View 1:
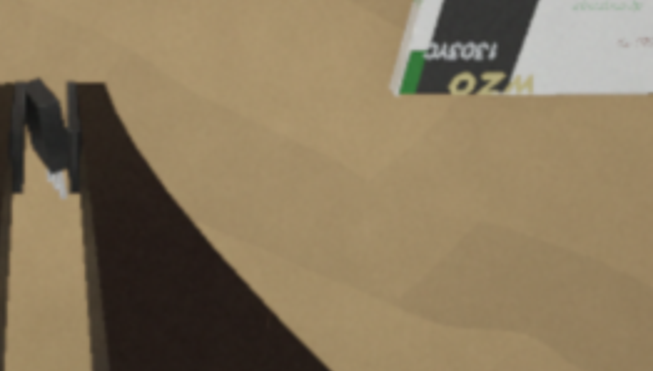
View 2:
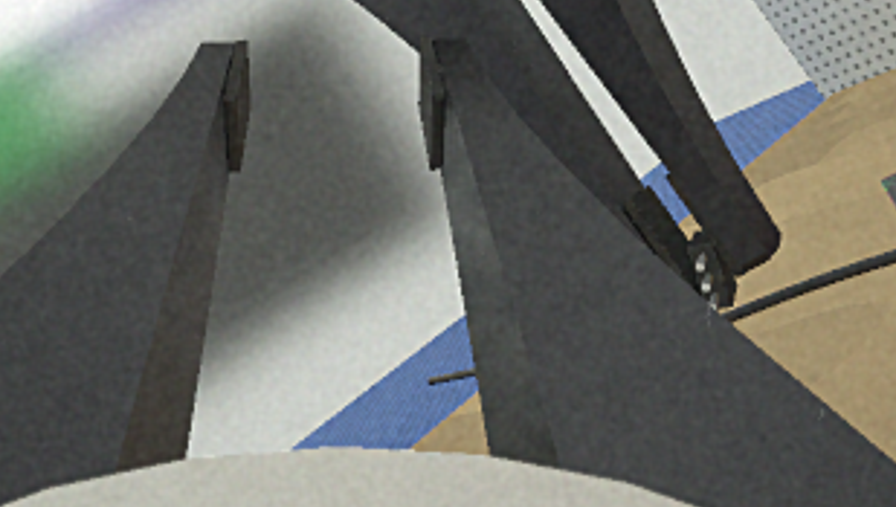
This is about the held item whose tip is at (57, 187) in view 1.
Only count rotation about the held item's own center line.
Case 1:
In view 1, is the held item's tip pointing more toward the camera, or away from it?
away
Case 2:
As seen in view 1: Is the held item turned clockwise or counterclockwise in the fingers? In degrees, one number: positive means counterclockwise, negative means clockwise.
+19.9
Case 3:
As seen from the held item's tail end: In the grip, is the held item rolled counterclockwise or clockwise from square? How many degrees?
counterclockwise, 19.9°
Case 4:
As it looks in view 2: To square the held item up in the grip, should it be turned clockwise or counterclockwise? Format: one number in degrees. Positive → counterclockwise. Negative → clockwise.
+19.9
